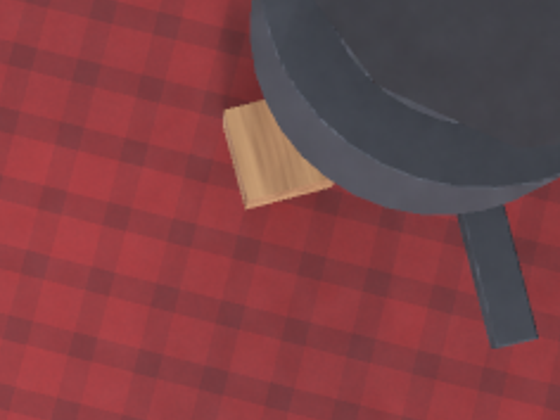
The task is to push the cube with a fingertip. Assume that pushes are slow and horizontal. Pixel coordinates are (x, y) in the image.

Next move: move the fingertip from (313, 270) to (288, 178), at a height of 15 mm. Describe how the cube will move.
It slides along with almost no turn.
